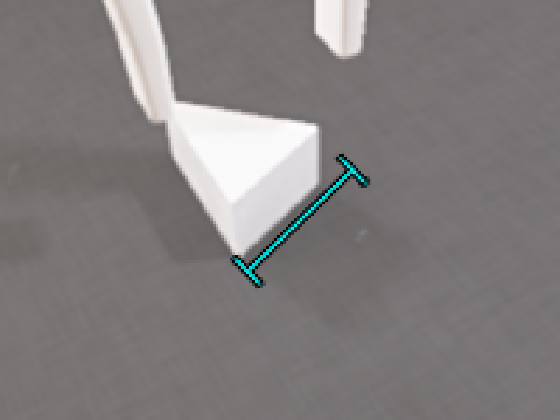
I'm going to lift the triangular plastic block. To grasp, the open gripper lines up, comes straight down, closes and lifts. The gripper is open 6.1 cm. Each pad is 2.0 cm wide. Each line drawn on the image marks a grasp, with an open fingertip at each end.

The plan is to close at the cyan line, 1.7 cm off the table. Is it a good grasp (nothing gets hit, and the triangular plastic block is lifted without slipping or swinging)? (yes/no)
no
